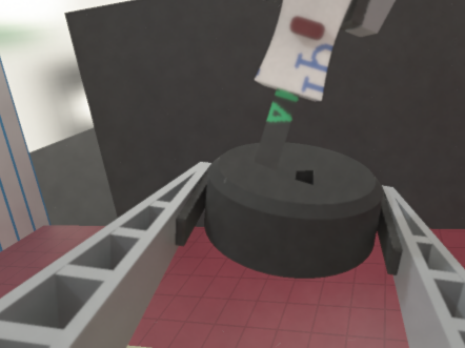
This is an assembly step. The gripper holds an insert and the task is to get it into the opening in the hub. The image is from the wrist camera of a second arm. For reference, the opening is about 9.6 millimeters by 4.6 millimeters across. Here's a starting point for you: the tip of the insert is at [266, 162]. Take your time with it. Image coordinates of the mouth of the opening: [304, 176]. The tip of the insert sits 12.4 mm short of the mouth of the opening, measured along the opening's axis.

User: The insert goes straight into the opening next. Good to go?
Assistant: No. Swing the insert's tail end 10.1° left and 11.2° towards the camera, pivoting on its tip. Move the insert 8 mm right and 26 mm away from the camera. Then guide it straight in.
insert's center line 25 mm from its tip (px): [309, 25]
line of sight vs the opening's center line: 67.8°
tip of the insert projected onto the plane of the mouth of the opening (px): [259, 228]
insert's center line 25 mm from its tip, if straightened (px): [283, 16]
